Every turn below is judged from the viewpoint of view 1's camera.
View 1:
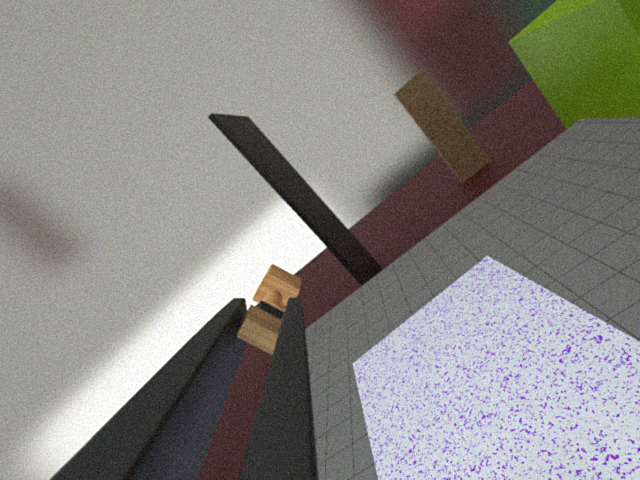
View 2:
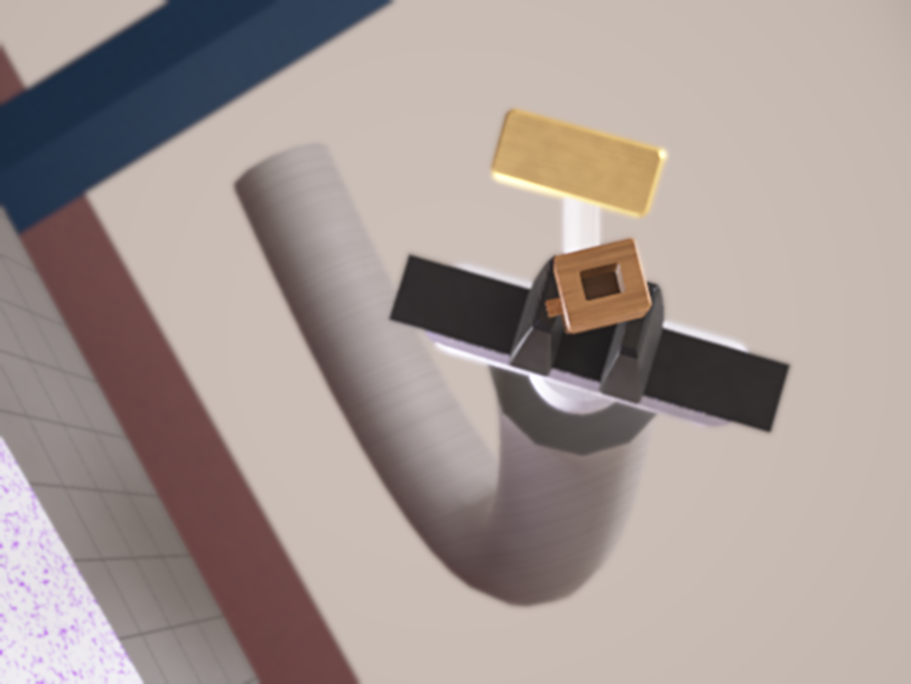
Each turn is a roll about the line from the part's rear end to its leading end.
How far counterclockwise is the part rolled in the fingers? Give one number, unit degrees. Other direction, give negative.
-30
